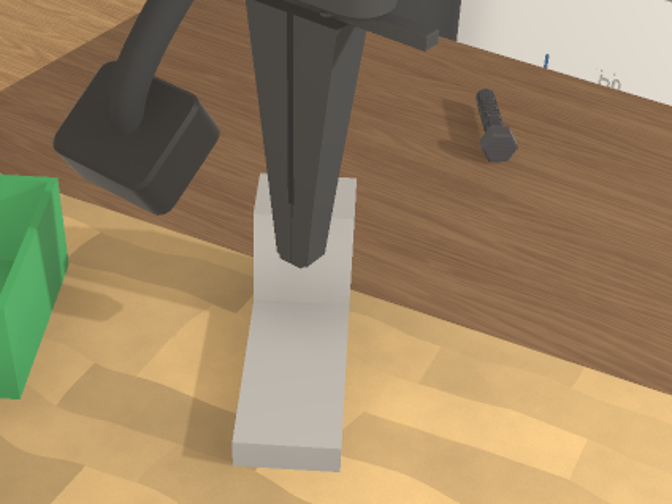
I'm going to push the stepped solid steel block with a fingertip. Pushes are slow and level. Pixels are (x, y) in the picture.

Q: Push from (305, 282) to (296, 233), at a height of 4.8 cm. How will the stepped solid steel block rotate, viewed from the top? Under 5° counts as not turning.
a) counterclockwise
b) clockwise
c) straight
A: c

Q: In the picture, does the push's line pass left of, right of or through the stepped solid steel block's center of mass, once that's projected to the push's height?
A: Through it

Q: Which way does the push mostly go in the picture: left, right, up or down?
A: up
